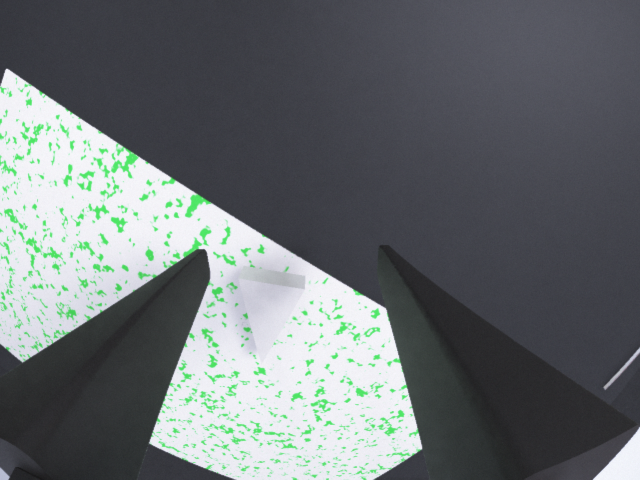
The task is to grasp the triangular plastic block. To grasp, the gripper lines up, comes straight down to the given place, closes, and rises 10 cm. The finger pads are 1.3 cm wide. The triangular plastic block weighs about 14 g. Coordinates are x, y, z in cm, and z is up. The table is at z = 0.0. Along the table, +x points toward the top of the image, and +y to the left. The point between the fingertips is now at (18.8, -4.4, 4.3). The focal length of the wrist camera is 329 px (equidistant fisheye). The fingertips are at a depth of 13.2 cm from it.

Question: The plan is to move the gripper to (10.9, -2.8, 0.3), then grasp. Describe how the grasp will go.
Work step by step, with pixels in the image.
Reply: Open fingertips: (222, 343) and (330, 344)
Their height above the table: 0.3 cm
Way in: clear.
The fingers overlap it by 1.2 cm from their tips.
Width at the pads: 0.8 cm
Once gripped, the pads press on it about 15° from head-on.
Weight: about 14 g
Center of mass: (269, 307), 3.3 cm horizontally from the middle of where it's gripped
The pads can hold that.
Answer: It's held firmly, and lifts cleanly.
